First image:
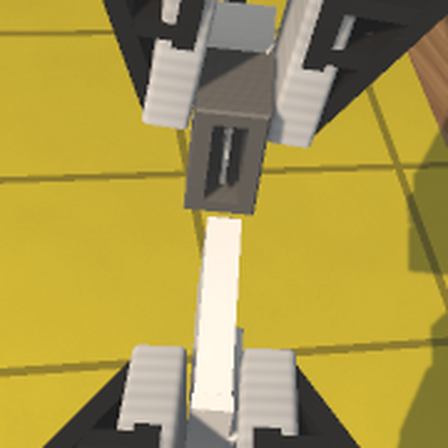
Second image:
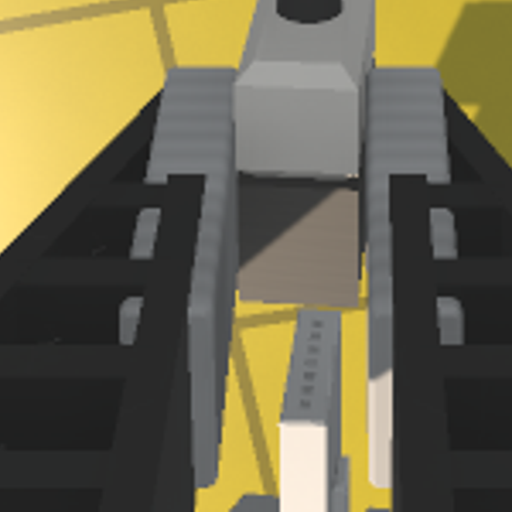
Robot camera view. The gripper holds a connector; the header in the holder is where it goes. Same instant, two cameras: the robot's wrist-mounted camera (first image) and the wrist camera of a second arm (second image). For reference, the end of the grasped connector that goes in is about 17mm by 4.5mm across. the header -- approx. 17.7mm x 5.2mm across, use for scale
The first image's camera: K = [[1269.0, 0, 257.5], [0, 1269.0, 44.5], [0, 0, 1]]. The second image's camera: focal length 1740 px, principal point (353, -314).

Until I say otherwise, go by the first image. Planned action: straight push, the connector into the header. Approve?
Yes. It's lined up and straight, so push it straight in.

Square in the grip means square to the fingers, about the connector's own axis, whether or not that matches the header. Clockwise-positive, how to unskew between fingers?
-5°

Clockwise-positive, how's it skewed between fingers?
+5°
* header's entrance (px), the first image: (225, 166)
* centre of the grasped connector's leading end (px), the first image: (219, 252)
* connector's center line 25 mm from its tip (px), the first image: (207, 419)
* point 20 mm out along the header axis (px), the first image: (217, 281)
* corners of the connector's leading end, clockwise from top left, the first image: (207, 214), (241, 217), (229, 288), (198, 285)
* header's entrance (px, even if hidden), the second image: (311, 230)
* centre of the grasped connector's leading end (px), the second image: (311, 362)
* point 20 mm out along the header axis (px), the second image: (312, 402)
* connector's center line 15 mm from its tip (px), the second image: (312, 485)
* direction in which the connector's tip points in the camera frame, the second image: [0.00, -0.95, -0.30]
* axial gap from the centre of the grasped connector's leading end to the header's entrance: 15.3 mm
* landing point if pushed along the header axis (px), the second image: (310, 230)
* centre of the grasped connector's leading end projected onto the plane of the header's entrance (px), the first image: (225, 166)

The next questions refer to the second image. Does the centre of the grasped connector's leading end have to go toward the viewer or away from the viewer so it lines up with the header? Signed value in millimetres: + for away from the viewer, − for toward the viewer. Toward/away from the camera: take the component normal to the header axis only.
-0.1

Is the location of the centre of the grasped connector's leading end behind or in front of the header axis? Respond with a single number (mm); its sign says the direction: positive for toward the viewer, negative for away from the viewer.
-0.1
